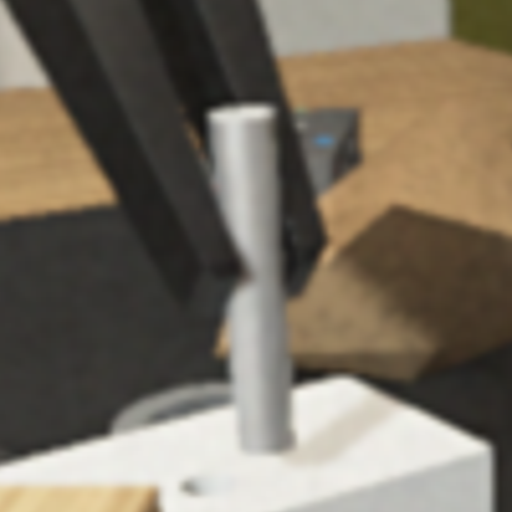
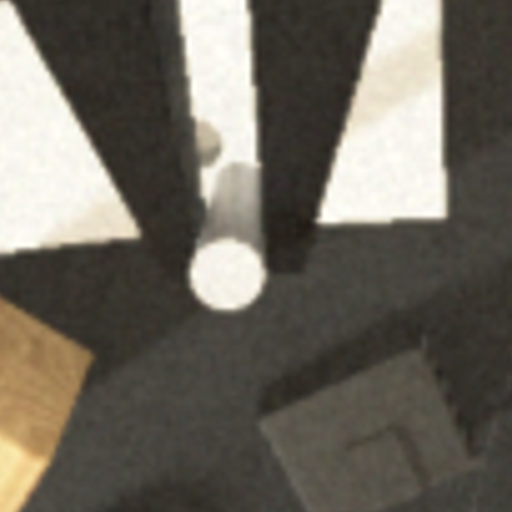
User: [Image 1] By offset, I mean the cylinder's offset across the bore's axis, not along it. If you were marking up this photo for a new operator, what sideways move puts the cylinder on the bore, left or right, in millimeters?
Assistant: Left, 9 mm

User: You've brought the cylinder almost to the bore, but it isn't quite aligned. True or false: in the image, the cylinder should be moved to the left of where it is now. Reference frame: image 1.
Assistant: True

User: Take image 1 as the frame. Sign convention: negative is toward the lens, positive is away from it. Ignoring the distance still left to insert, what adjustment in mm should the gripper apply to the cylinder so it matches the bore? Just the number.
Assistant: 3

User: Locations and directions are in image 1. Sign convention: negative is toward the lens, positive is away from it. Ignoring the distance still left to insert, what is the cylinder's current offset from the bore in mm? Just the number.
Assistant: -3
